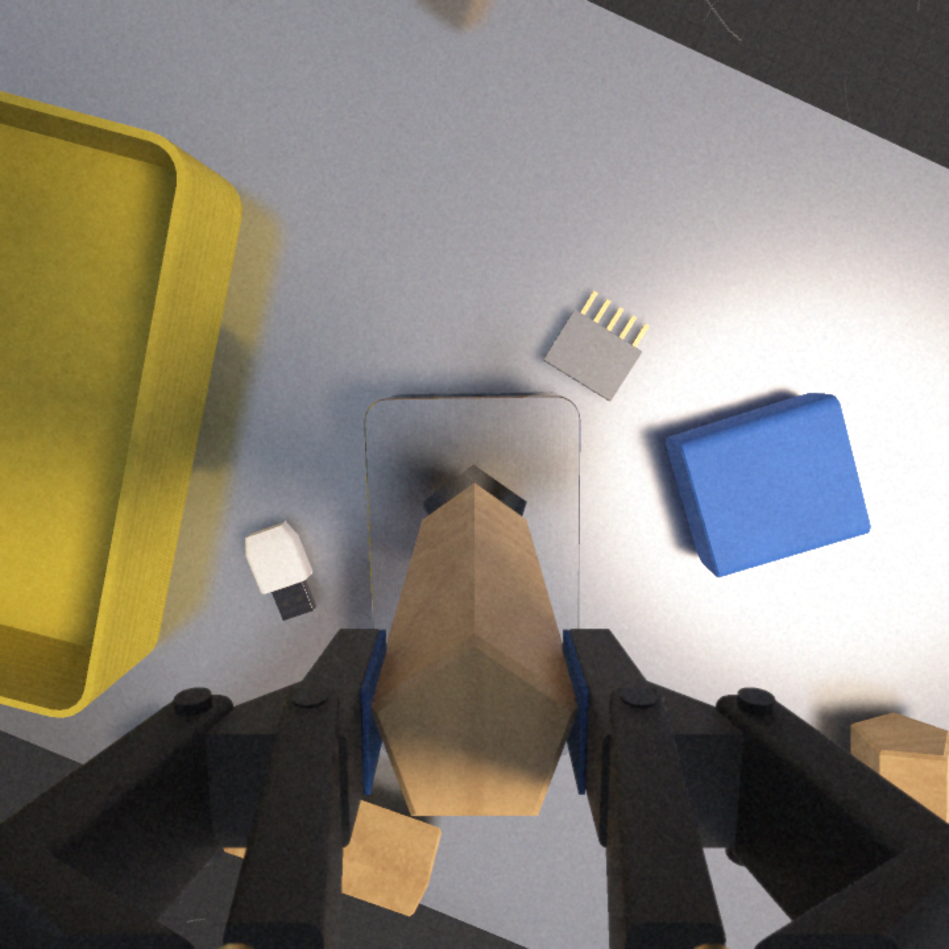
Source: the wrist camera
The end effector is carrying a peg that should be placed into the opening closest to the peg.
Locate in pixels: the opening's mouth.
[474, 519]
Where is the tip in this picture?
[474, 535]
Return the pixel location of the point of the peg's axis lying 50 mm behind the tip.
[474, 596]
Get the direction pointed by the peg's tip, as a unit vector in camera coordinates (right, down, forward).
[0.00, -0.19, 0.98]
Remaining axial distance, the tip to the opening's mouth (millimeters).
Can't tell exactly when looking along the axis: roughly 5 to 27 mm. A look from the side would settle it.
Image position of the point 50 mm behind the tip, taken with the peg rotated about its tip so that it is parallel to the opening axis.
[467, 589]
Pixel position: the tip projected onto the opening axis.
[473, 526]
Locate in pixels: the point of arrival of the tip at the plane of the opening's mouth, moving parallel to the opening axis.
[475, 527]
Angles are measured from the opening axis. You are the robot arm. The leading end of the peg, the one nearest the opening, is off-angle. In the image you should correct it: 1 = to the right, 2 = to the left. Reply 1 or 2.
1
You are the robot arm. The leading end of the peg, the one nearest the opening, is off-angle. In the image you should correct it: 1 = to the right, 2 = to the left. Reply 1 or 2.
1
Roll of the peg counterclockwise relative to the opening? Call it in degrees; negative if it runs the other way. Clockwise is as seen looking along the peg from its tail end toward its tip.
-1
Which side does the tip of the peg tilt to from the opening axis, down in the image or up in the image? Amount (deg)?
Up, 2 deg
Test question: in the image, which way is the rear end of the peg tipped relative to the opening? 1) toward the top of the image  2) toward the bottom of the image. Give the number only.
2
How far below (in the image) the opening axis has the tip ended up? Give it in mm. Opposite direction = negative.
3
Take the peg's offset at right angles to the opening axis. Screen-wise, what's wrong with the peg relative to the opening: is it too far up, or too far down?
It's too far down on the screen.
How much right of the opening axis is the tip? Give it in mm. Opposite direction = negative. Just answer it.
0
